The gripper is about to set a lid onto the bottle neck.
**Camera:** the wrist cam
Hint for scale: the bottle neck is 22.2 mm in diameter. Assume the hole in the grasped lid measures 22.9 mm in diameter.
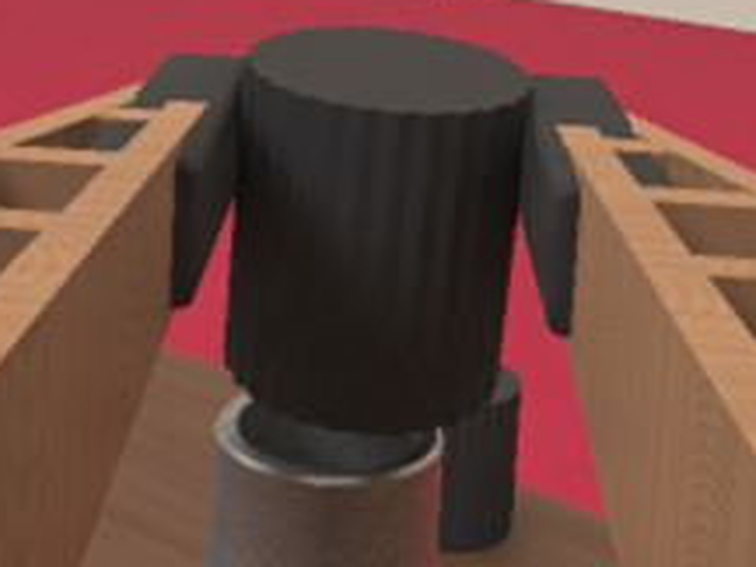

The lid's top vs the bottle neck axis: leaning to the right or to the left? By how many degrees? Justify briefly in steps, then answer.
Lower end at [360, 361]
30 mm back along its center line: [388, 75]
If it were straight, that would be at [376, 67]
The difference has a component of 12.0 px to the right
At about 10.38 px/mm, that's 12.0 / 10.38 = 1.2 mm
Its top leans asin(1.2 / 30) = 2° that way, so its lower end points to the left
Final answer: right, 2°
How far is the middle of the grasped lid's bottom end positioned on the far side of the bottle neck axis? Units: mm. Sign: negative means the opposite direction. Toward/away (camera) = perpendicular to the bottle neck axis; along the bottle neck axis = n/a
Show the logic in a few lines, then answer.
Lower end at [360, 361], bottle neck at [329, 425]
Gap along the axis ≈ 4.9 mm
Pushed straight on, it lands at [357, 407]
Its miss has a component of 19.2 px further from the camera
Scale that way ≈ 4.46 px/mm
Offset = 19.2 / 4.46 = 4.3 mm
Final answer: 4.3
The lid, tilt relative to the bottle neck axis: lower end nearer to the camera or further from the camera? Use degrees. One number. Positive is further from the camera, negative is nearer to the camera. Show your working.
Lower end at [360, 361]
30 mm back along its center line: [388, 75]
If it were straight, that would be at [376, 67]
The difference has a component of 5.9 px nearer to the camera
At about 2.14 px/mm, that's 5.9 / 2.14 = 2.8 mm
Its top leans asin(2.8 / 30) = 5° that way, so its lower end points further from the camera
Final answer: 5
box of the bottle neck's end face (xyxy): [220, 379, 437, 478]
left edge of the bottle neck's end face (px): [220, 418]
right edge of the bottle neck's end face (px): [438, 432]
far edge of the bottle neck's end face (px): [332, 379]
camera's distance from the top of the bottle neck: 15.0 cm
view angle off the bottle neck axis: 65°
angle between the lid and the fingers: 85°
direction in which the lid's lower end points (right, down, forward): [-0.08, 0.97, 0.22]
